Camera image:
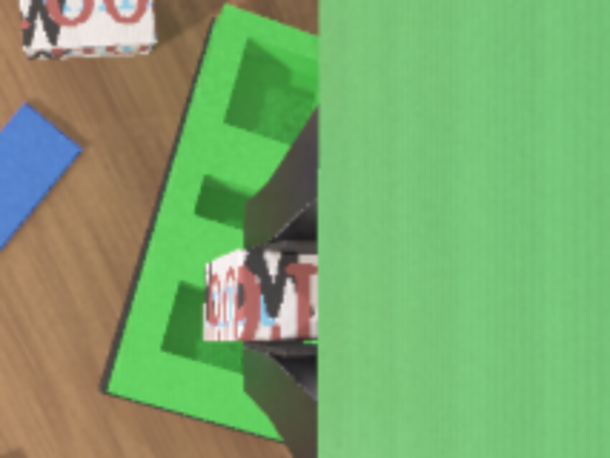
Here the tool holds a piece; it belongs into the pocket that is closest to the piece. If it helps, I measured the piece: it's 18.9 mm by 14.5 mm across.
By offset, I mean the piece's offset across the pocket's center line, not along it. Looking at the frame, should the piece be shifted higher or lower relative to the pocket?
Lower
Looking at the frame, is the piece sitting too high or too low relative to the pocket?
Too high
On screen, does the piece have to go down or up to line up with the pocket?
Down
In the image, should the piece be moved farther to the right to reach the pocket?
No
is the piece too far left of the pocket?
no
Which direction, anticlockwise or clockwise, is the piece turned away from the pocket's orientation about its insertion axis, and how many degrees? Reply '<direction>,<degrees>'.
anticlockwise,16
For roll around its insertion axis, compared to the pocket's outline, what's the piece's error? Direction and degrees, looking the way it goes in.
Counterclockwise 16°
